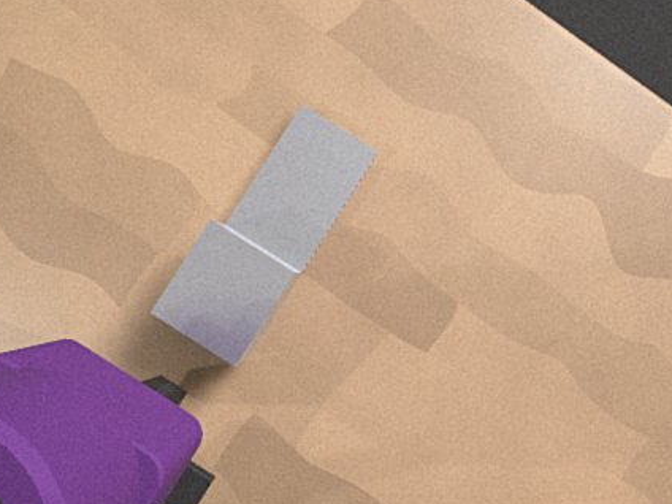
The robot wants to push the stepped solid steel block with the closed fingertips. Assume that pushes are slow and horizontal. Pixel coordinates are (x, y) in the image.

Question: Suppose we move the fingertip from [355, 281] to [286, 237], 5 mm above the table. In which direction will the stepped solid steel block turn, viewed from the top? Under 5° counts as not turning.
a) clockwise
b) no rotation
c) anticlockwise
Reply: c

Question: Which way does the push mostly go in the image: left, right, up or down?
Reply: left
